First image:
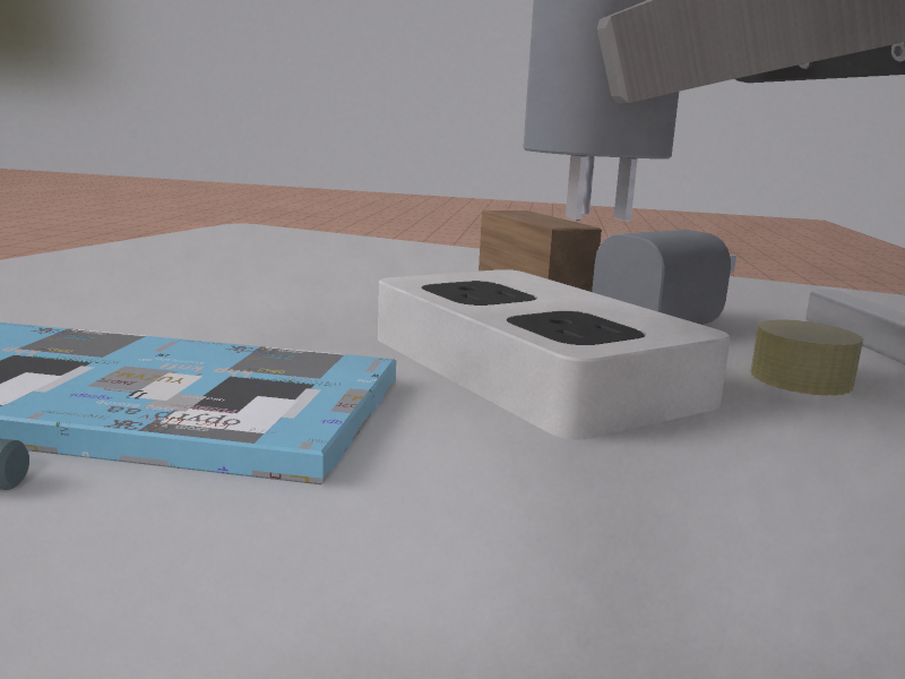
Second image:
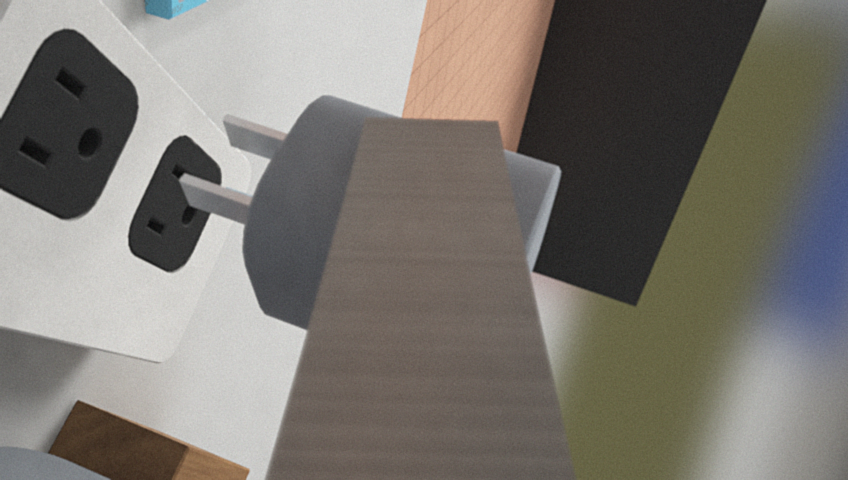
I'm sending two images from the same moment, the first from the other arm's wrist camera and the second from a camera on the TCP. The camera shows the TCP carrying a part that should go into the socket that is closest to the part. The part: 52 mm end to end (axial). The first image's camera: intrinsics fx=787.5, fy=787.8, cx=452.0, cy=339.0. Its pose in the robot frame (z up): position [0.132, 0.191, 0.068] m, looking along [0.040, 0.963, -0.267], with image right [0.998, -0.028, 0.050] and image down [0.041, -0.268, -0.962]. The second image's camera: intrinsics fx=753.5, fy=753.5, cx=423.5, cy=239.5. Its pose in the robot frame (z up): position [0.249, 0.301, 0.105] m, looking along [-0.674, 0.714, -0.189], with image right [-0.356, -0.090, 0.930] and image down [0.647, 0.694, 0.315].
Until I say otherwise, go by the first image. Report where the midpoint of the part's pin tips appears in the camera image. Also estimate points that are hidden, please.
(589, 217)

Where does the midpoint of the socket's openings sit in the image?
(574, 326)

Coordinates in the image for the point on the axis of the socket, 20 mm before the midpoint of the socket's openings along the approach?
(582, 249)

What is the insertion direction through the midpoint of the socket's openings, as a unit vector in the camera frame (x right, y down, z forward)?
[-0.05, 0.96, 0.27]

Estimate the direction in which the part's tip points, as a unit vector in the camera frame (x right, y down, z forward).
[-0.05, 0.96, 0.26]

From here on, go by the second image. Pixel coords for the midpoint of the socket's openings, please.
(72, 130)

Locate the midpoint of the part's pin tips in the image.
(213, 178)

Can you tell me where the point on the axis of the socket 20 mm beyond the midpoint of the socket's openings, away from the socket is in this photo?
(173, 165)

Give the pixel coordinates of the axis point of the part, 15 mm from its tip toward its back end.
(297, 207)

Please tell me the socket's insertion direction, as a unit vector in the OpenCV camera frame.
[-0.93, -0.31, 0.19]

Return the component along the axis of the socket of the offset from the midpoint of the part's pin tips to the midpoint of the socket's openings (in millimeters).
28

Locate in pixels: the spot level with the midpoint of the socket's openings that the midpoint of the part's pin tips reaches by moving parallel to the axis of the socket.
(67, 128)

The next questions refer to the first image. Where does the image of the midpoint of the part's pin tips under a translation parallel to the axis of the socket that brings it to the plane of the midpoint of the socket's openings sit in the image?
(578, 327)

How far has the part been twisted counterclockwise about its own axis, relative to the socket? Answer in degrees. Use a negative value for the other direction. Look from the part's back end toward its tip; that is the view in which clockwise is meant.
-18.7

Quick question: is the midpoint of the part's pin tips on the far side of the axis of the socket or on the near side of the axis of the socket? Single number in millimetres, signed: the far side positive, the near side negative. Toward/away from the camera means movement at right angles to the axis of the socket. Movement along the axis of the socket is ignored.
-1

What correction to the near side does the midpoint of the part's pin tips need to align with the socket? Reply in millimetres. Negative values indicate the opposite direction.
-1

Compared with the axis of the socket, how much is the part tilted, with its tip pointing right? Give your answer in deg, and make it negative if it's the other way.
0.2

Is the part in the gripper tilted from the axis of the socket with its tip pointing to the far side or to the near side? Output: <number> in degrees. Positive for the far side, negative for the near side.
-0.5

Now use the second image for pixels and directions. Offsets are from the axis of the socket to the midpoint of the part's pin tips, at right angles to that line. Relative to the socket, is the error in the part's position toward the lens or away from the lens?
Toward the lens
